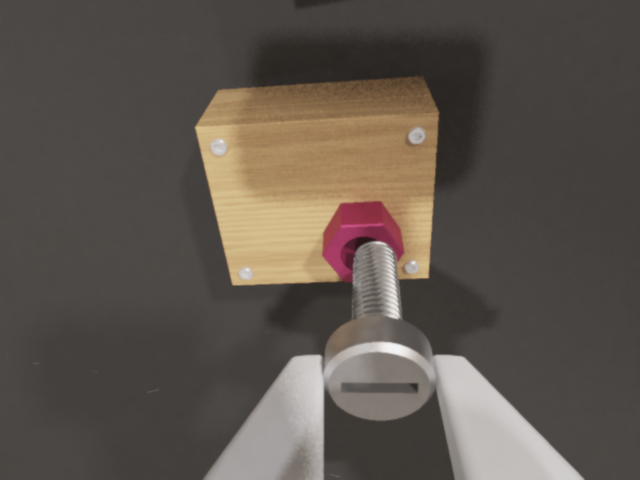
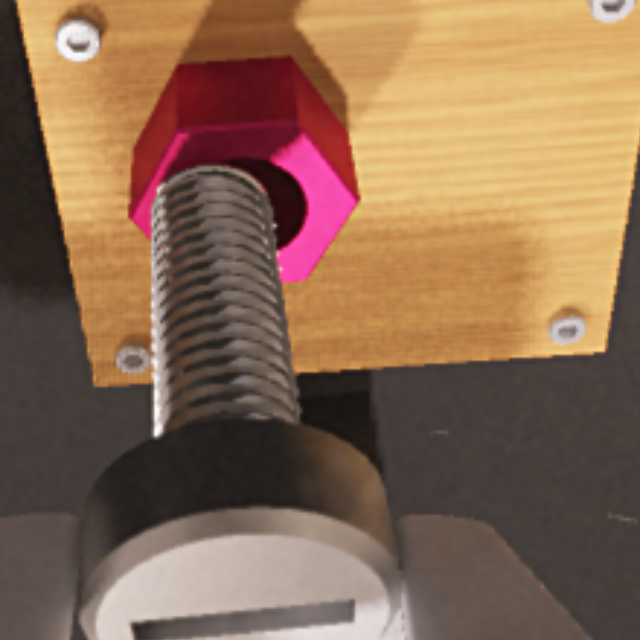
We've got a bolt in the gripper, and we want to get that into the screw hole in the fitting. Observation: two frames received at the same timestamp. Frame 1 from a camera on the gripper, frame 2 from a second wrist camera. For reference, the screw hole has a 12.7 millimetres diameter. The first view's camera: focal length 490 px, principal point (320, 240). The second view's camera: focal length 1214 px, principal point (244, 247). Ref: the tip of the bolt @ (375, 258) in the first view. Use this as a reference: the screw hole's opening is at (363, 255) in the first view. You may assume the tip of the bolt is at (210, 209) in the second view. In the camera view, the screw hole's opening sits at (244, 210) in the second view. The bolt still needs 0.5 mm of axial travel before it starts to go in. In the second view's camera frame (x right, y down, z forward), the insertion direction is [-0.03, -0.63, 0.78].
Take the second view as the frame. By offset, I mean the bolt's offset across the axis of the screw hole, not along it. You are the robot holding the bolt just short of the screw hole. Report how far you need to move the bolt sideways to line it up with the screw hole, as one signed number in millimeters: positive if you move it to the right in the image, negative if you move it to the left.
+3.3 mm
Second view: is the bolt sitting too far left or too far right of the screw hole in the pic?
too far left
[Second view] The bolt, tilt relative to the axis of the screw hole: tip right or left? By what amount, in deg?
2° left
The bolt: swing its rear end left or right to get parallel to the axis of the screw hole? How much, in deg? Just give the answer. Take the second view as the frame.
2° left
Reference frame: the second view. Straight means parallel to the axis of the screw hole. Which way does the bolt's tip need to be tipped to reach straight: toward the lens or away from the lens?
Away from the lens, by 2°.
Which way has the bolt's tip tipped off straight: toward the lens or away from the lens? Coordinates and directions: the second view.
Toward the lens, by 2°.
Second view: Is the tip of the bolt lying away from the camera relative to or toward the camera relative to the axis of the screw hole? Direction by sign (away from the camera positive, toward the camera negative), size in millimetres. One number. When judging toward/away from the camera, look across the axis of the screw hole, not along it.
-0.7
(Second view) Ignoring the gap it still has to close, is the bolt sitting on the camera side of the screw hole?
Yes
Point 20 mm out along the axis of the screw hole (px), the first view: (366, 304)
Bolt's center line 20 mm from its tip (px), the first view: (376, 305)
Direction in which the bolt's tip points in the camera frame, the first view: [0.08, -0.54, 0.84]
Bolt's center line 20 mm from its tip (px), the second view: (222, 357)
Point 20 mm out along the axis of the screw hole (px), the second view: (251, 352)
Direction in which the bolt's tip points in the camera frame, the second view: [-0.07, -0.66, 0.75]
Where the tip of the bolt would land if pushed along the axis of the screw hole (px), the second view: (210, 206)
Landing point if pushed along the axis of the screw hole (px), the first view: (374, 257)
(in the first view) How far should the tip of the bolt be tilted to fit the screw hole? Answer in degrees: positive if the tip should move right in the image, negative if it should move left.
-2°
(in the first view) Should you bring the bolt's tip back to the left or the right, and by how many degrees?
The left, 2°
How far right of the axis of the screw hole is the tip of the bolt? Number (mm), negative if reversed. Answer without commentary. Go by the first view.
3.2
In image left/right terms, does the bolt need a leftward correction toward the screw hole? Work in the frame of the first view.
Yes
